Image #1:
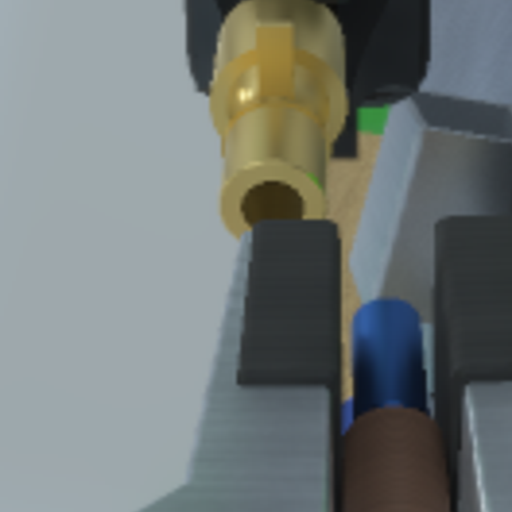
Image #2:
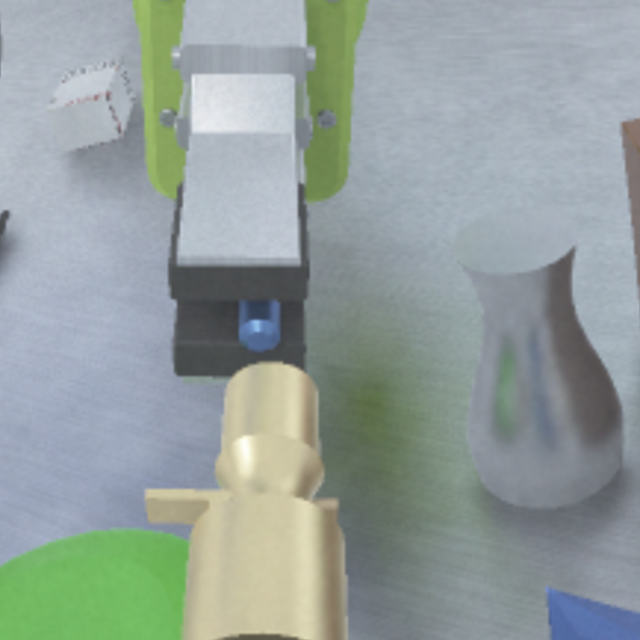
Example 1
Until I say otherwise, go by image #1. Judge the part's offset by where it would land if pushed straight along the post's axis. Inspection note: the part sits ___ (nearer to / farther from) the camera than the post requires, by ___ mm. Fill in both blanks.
Farther from, 2 mm
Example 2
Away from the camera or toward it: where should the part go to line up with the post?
Toward it
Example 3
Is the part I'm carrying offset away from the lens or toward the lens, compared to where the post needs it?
It's offset away from the lens.
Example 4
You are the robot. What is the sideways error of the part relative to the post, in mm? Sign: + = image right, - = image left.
-12 mm
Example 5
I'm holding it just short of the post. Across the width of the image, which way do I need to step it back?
To the right.
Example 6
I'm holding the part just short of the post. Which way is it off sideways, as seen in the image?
Left.
